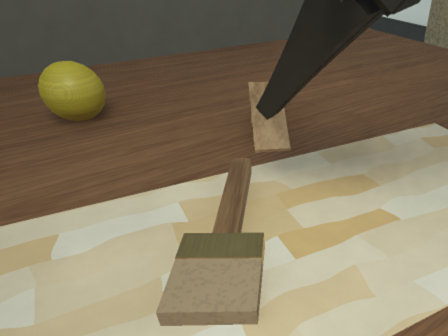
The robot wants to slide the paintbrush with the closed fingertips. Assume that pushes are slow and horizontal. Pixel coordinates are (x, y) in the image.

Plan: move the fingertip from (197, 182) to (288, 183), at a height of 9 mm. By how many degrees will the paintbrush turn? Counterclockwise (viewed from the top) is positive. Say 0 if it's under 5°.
-33
